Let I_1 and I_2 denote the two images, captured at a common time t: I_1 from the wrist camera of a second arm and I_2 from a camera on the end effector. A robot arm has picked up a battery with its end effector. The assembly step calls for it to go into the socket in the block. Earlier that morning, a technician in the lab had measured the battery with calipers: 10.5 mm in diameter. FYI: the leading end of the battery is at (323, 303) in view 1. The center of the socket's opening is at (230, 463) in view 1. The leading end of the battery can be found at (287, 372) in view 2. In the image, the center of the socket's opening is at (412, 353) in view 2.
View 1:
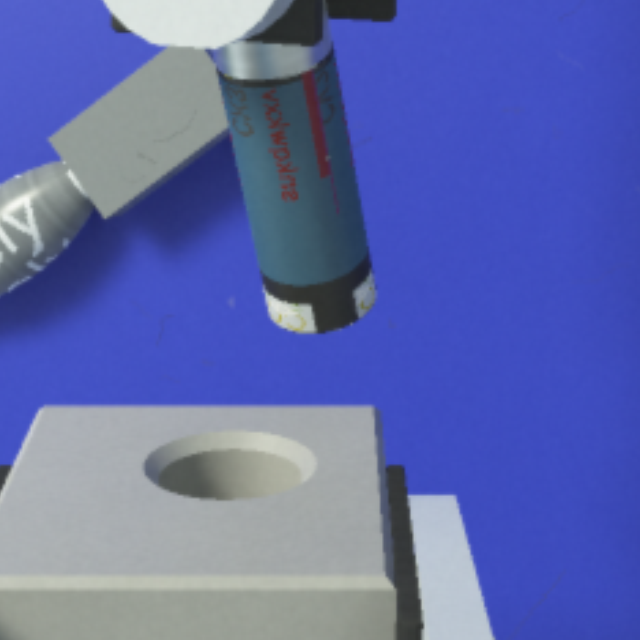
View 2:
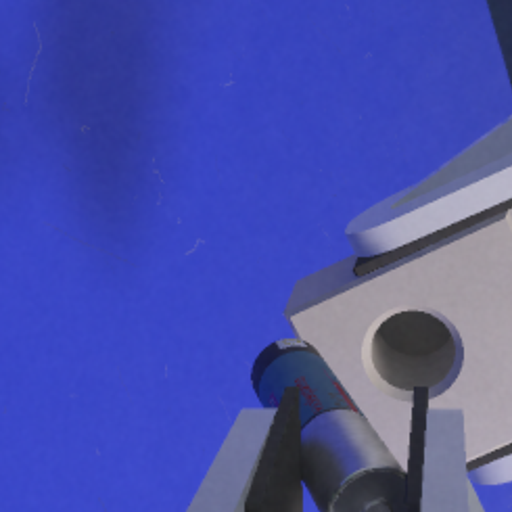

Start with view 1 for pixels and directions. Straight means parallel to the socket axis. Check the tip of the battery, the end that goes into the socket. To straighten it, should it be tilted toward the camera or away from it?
Toward the camera
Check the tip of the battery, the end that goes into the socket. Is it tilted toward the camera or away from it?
Away from it
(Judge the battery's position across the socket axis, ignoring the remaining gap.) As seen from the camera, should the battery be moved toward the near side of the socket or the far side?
near
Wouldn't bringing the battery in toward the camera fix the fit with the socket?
Yes
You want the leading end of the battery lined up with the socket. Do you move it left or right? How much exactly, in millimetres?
Left, 8.6 mm
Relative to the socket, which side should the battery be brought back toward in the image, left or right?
Left
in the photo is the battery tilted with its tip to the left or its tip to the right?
right
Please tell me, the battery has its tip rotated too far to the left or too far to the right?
Too far to the right.
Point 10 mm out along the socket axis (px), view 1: (228, 356)
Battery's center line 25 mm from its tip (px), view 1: (278, 74)
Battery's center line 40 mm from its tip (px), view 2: (364, 495)
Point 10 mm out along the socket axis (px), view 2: (410, 378)
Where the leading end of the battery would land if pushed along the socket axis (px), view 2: (295, 349)
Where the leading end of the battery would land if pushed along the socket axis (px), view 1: (323, 400)
